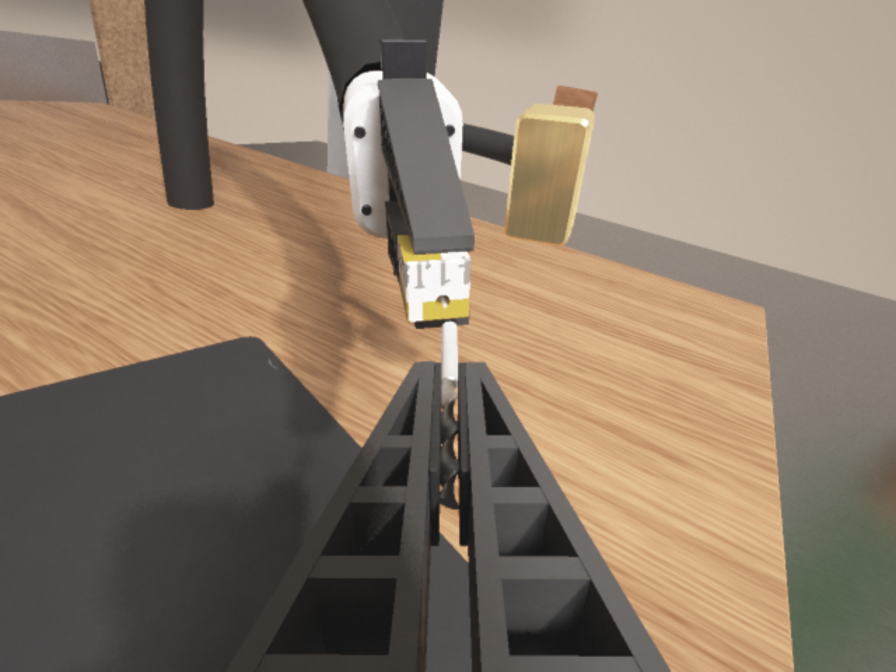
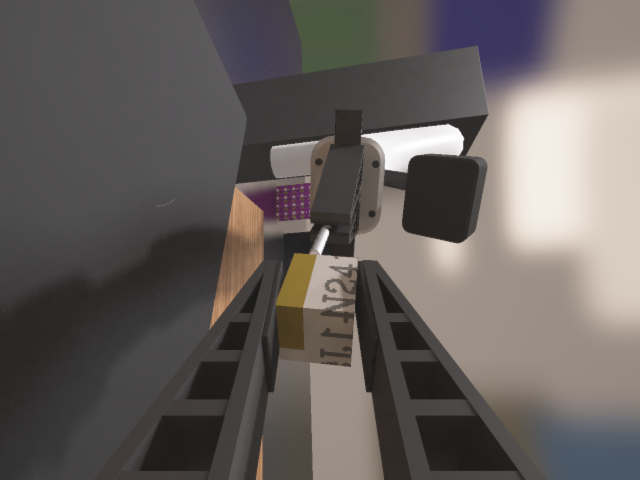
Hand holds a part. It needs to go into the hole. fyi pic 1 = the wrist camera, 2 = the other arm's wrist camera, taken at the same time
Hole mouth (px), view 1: (442, 301)
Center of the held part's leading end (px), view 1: (449, 327)
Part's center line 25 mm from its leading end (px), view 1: (449, 385)
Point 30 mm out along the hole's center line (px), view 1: (466, 361)
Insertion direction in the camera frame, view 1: [-0.18, -0.50, 0.85]
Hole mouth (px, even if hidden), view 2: (316, 275)
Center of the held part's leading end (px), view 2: (314, 255)
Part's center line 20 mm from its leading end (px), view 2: (322, 236)
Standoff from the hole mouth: 10.9 mm
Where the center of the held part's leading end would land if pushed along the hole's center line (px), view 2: (308, 275)
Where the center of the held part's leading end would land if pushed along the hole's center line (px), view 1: (442, 308)
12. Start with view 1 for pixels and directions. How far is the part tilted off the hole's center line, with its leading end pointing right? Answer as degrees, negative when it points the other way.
10
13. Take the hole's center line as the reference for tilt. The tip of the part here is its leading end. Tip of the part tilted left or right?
Right
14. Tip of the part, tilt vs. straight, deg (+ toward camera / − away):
-4°
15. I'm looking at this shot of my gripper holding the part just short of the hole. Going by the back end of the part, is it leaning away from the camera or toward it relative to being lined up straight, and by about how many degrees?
Toward the camera, 4°
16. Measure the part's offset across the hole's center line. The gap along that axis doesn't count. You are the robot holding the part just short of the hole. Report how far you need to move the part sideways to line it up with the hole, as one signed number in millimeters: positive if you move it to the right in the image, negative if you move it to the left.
+0.8 mm
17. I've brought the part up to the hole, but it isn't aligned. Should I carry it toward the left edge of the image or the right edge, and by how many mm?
The right edge, 0.8 mm
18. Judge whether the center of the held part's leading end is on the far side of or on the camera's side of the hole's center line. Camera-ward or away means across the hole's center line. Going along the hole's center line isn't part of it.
Far side
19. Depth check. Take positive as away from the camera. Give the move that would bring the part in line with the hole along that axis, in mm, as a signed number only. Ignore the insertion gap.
-2.0
